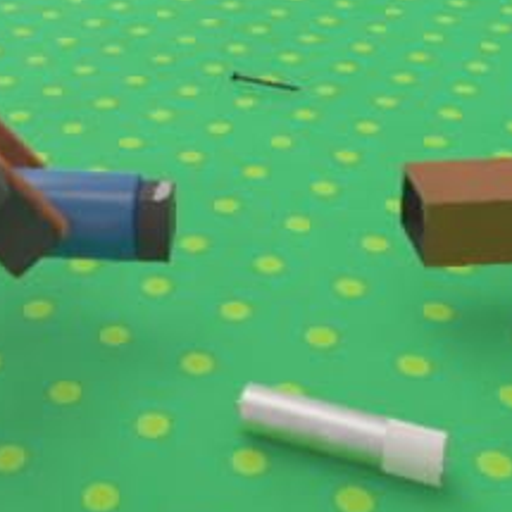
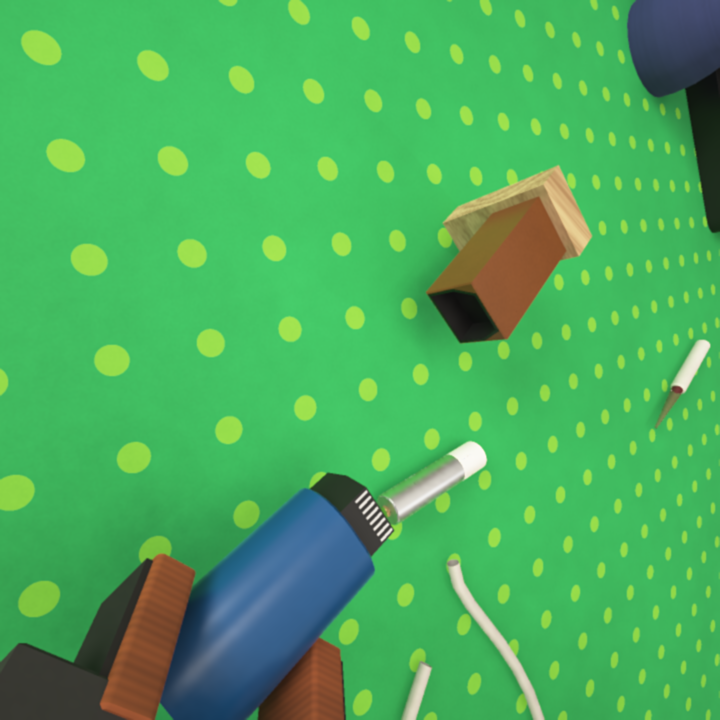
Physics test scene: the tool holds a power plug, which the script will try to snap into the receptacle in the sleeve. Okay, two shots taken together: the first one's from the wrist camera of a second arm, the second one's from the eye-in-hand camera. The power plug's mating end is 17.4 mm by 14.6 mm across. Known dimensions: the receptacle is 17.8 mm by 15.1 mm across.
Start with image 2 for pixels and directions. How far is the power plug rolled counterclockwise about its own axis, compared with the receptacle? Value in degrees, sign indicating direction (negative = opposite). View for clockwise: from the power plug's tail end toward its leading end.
6

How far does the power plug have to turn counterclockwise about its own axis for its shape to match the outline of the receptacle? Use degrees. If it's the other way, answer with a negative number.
-6

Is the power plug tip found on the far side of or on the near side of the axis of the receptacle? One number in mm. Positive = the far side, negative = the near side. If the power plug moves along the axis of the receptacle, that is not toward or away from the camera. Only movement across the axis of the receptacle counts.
-1.5

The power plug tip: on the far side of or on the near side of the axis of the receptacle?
near side

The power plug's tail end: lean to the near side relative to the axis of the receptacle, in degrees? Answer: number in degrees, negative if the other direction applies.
6

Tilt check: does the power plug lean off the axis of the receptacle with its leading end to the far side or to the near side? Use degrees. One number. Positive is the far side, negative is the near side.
6

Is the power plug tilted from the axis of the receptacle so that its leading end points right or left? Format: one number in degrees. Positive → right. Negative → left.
9

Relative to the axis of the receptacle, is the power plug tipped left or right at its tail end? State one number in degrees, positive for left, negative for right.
9

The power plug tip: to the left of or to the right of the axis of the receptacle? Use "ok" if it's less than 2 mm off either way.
right

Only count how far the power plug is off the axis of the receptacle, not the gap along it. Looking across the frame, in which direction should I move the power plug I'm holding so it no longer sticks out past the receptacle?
To the left.
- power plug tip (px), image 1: [172, 218]
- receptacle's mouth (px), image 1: [412, 213]
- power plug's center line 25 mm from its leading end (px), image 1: [72, 214]
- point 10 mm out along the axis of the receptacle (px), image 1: [373, 215]
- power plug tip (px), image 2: [363, 504]
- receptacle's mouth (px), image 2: [464, 316]
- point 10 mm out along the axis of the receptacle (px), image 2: [447, 338]
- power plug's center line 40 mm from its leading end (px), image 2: [216, 652]
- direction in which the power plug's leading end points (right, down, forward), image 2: [0.68, -0.53, 0.50]
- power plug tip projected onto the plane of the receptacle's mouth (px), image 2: [487, 327]
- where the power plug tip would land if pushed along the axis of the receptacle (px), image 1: [419, 206]

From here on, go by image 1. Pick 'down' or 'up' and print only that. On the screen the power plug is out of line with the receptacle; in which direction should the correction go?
down

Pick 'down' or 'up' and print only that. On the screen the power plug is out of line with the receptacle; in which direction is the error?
up

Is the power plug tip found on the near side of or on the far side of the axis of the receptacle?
near side

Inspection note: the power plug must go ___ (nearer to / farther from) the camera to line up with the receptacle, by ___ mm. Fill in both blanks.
Farther from, 7.2 mm
